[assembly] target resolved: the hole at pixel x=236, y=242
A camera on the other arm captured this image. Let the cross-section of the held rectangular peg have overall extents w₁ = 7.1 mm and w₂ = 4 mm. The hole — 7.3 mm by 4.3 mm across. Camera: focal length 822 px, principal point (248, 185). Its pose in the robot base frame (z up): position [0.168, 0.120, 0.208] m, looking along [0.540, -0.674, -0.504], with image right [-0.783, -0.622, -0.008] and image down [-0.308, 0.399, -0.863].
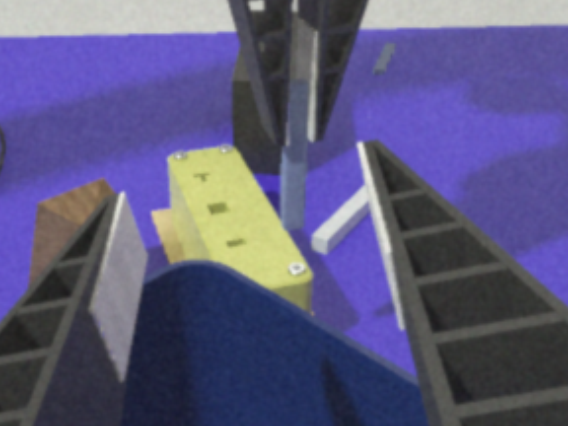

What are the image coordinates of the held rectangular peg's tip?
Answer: (292, 227)
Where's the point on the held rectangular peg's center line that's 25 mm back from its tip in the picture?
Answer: (294, 157)
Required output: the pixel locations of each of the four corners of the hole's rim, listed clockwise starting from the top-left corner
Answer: (225, 241), (244, 238), (247, 244), (228, 247)
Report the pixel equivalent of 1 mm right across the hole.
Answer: 2.7
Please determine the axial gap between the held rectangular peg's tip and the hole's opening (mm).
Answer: 27.4 mm
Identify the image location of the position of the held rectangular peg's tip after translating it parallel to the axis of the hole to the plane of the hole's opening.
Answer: (291, 295)
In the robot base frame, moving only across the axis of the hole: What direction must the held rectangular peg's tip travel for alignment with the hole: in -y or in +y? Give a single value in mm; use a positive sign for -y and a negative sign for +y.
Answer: 13.0
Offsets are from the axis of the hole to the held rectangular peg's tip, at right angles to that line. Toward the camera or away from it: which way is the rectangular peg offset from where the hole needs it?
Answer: Toward
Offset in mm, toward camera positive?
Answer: 31.2 mm
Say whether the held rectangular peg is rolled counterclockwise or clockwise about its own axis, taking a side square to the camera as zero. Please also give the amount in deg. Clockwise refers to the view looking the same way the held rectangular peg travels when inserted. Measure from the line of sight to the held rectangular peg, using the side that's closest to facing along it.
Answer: Hard to tell from this view: probably between 4.0° clockwise and 38.0° counterclockwise. A closer look or another angle would help.
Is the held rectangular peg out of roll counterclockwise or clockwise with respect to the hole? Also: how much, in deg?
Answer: Unclear from this view: somewhere between 25.0° clockwise and 17.0° counterclockwise. A closer look or another angle would help.
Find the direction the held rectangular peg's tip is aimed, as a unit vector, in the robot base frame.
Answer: [0.00, 0.00, -1.00]
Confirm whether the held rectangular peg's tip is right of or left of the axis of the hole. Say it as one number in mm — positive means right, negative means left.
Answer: 19.3
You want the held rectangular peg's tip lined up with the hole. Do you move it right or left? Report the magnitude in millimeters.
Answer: left, 19.3 mm
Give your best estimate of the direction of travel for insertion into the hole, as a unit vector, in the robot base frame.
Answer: [0.00, 0.00, -1.00]
